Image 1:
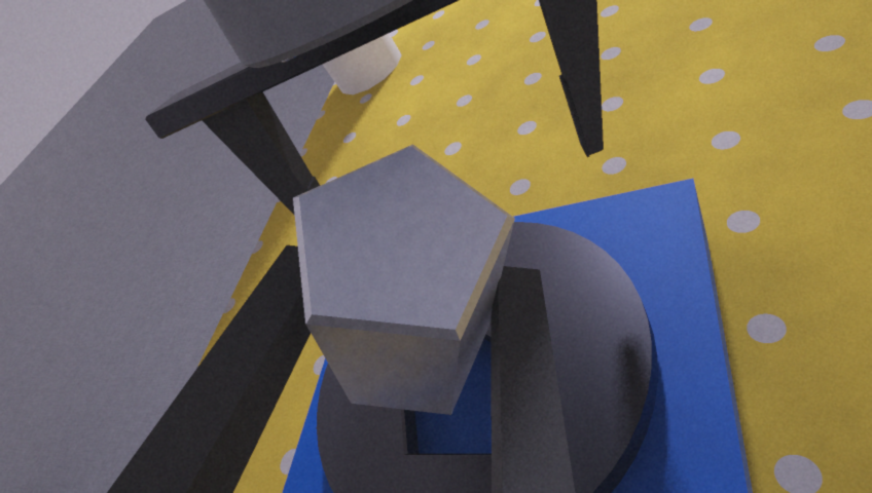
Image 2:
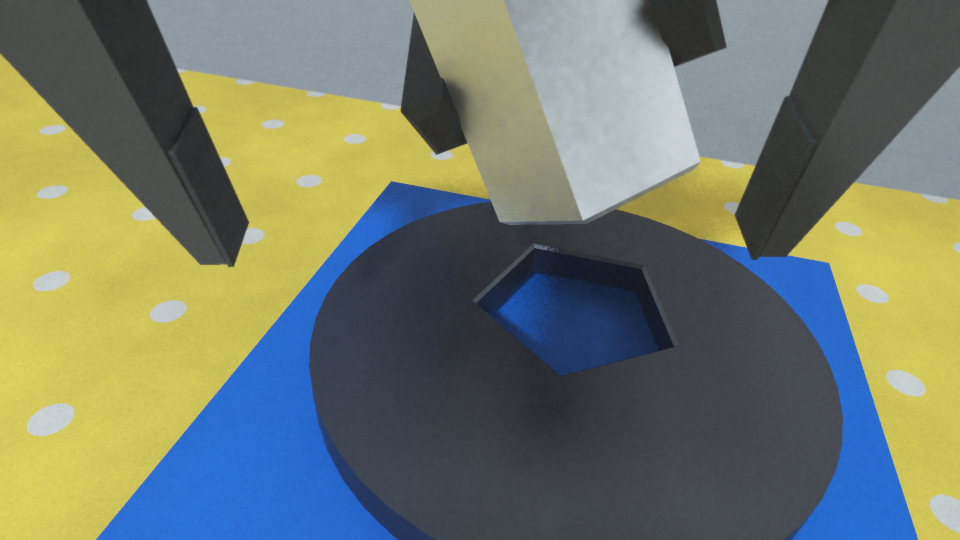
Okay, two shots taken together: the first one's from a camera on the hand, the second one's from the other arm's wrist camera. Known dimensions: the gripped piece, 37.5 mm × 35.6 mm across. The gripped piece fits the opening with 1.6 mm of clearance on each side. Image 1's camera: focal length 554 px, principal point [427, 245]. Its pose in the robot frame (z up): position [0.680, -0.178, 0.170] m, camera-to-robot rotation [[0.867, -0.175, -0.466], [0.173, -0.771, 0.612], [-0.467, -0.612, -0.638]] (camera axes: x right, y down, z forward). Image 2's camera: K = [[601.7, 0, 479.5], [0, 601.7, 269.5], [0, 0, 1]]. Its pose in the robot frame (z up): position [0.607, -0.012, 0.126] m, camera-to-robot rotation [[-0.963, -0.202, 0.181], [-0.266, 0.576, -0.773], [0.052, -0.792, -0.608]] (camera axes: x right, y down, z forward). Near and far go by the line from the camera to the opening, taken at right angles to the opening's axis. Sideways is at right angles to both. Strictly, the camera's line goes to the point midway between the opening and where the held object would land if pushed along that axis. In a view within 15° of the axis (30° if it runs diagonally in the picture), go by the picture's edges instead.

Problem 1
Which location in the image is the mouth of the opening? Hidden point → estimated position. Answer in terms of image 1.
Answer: [457, 388]
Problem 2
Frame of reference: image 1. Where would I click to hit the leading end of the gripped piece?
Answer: [410, 344]
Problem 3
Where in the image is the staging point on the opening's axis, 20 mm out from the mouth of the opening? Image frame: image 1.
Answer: [423, 353]
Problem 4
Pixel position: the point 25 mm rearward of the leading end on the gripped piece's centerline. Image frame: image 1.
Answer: [405, 304]
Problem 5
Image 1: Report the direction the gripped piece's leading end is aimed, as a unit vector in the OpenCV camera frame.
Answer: [0.01, 0.48, 0.88]
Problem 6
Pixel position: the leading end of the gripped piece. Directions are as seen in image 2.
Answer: [598, 189]
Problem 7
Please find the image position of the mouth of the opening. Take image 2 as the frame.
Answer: [577, 301]
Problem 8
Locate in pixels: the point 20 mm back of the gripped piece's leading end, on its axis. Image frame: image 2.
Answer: [563, 87]
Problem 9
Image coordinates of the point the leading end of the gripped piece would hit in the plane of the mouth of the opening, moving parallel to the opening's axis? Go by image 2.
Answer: [577, 298]
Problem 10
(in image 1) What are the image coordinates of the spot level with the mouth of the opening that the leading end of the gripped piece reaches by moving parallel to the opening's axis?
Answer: [457, 392]
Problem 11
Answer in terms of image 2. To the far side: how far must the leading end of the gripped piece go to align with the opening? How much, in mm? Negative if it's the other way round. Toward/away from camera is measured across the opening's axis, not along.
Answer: -1.2
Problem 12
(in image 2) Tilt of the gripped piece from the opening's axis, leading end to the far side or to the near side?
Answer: Near side
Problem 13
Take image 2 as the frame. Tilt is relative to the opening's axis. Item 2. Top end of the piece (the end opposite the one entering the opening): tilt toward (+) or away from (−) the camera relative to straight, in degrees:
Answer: -12°
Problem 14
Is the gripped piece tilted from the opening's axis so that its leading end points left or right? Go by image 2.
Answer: Right
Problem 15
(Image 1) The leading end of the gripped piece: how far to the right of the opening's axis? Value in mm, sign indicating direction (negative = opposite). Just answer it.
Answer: -0.8
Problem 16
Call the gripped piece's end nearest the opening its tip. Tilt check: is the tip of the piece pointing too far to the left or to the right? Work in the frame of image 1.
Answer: left
